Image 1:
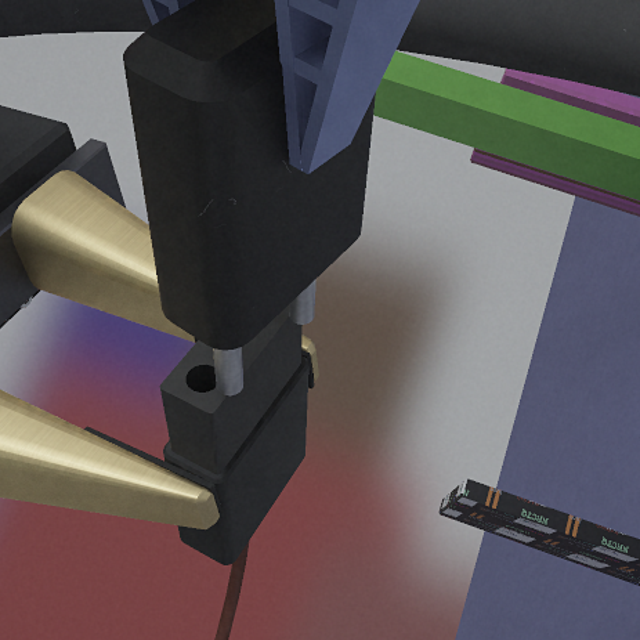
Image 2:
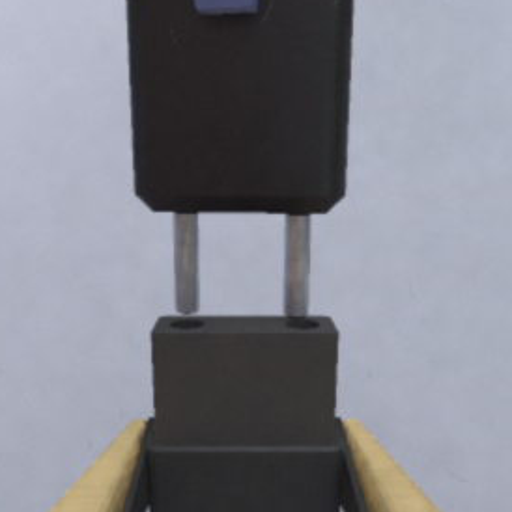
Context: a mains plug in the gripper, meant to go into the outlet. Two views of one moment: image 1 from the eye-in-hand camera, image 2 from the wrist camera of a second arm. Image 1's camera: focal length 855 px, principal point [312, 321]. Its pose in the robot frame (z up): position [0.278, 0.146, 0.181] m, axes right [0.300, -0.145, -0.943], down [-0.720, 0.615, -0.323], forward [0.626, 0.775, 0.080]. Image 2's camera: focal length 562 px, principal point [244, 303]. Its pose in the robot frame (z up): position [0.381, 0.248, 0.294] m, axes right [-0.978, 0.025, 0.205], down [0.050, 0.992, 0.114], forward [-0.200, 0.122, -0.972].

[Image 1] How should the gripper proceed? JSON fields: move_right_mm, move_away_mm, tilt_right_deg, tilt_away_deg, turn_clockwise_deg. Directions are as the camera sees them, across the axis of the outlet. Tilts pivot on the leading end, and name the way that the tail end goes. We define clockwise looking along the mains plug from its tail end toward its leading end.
{"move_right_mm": -5.4, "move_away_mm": 2.8, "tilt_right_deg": 0, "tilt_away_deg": 0, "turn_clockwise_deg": -8}

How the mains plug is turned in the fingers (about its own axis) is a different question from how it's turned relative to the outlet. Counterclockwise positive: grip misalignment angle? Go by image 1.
+4°

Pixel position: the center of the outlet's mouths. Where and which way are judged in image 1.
[234, 339]

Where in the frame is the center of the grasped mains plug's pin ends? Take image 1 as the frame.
[267, 350]

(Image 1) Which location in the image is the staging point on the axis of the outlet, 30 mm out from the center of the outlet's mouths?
[226, 206]

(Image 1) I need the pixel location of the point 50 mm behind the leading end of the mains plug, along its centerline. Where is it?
[263, 98]

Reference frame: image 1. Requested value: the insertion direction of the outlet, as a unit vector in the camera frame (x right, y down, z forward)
[-0.03, 0.65, 0.76]

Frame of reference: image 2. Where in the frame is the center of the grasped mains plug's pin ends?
[241, 313]

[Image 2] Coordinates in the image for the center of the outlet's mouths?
[244, 324]

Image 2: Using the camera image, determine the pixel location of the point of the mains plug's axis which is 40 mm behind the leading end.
[241, 69]

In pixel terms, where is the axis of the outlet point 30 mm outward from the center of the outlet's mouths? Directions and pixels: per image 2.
[244, 134]

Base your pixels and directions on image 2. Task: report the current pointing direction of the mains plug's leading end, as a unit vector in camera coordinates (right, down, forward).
[0.00, 0.97, 0.23]

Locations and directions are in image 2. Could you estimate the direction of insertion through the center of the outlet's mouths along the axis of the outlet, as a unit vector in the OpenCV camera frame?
[0.00, 0.97, 0.24]

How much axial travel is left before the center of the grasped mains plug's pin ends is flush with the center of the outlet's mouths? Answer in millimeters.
0.2 mm

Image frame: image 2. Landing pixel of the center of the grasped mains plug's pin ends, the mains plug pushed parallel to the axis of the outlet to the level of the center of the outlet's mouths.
[241, 314]

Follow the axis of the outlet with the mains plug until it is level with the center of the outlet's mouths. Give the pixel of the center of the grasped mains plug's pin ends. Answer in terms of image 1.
[267, 351]
